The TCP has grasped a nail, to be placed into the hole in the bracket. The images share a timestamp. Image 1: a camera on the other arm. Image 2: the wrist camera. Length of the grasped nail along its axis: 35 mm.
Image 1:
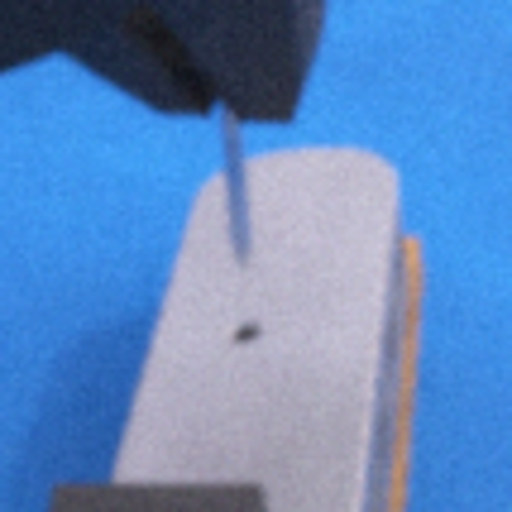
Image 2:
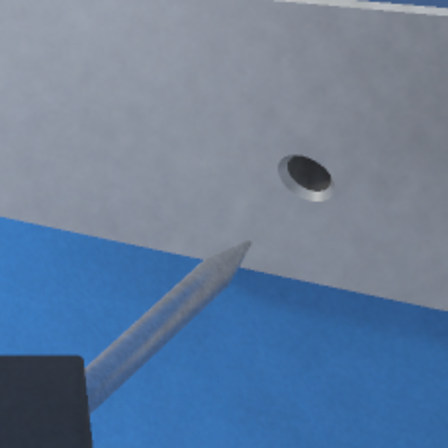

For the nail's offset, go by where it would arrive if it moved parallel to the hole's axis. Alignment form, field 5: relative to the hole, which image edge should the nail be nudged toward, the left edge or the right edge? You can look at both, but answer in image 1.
Left edge
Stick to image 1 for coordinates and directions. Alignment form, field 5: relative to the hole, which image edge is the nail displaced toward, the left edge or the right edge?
Right edge
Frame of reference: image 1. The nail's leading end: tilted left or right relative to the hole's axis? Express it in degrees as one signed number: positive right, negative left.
-6
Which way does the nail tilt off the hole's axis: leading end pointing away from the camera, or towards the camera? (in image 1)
towards
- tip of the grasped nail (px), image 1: (244, 272)
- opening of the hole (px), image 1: (245, 331)
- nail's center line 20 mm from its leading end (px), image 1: (232, 136)
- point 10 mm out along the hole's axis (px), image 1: (233, 273)
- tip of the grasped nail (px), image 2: (249, 242)
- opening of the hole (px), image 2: (306, 178)
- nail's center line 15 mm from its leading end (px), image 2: (129, 353)
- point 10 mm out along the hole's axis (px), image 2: (254, 256)
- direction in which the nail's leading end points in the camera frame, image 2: [0.70, -0.56, 0.44]
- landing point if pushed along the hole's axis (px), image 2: (300, 165)
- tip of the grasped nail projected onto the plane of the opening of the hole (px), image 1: (255, 330)
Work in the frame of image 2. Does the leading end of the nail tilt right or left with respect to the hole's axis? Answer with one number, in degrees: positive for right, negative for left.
12
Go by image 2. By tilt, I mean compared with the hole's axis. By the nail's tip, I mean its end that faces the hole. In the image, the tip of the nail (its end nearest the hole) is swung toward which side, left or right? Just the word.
right
